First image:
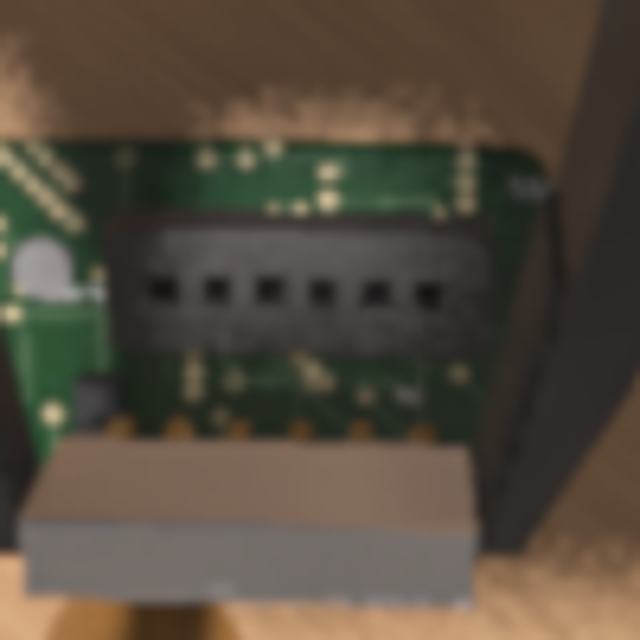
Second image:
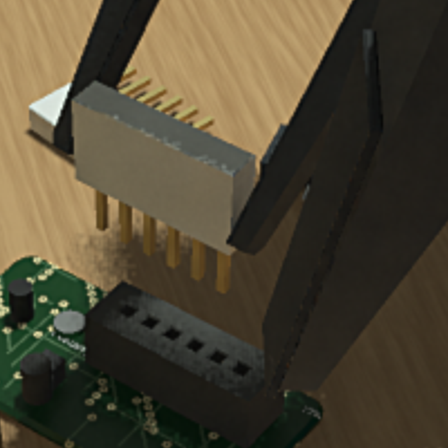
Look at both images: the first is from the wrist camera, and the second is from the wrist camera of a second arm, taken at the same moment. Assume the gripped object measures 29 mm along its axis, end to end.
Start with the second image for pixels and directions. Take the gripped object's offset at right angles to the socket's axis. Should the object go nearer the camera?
No

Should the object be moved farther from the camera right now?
Yes

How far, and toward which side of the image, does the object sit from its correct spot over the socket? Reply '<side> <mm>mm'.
left 4mm

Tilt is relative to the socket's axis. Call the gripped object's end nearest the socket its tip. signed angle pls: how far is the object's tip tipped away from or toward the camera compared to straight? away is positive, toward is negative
+2°

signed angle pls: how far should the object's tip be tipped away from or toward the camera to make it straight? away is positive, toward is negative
-2°

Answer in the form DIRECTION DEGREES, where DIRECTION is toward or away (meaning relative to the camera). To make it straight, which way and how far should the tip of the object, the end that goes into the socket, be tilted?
toward 2
